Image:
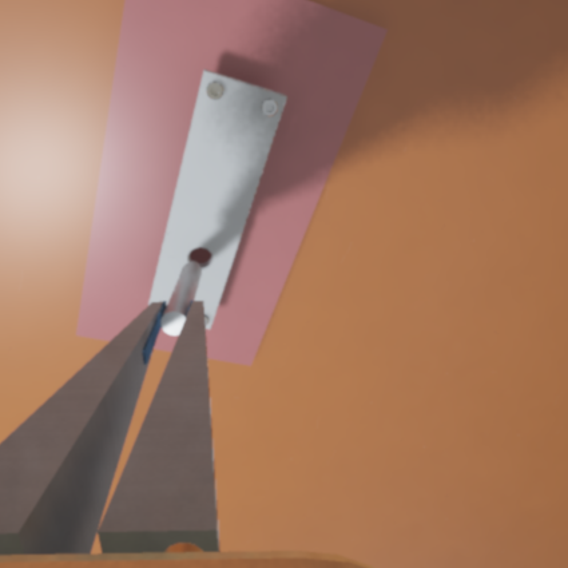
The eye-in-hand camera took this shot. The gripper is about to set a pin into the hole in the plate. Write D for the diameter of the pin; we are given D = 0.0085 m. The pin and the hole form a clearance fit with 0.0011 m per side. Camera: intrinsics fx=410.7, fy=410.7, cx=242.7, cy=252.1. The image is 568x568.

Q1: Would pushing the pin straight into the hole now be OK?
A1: Not yet. Swing the pin's back end 6 degrees right and 9 degrees away from the camera, pivoting on its tip. Move the pin 0.0029 m right and 0.0010 m towards the camera. Then guide it straight in.
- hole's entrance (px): (200, 258)
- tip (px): (193, 267)
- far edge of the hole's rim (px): (199, 268)
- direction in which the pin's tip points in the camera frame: [0.01, -0.33, 0.94]
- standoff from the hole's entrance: 0.0061 m
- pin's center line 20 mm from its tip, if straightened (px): (191, 293)
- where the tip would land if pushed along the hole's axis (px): (193, 260)
